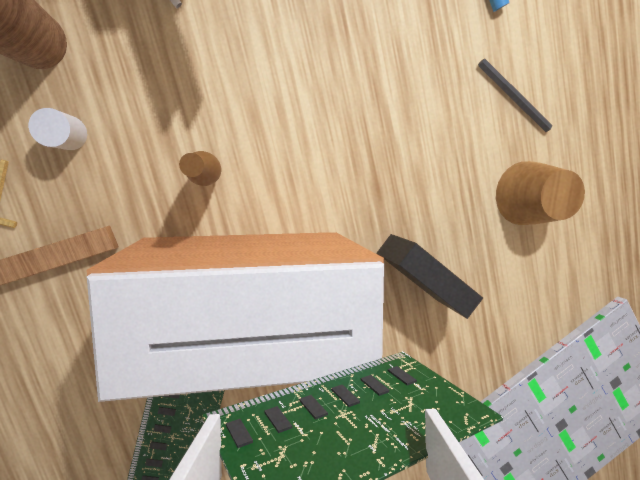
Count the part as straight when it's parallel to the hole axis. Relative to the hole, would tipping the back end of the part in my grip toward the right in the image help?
No
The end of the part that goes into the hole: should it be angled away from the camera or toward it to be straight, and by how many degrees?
Away from the camera, 9°
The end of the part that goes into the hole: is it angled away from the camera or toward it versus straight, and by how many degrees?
Toward the camera, 9°
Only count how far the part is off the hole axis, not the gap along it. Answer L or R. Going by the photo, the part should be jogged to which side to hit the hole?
L
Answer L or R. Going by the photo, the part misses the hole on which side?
R
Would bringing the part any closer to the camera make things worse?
No
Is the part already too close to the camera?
No
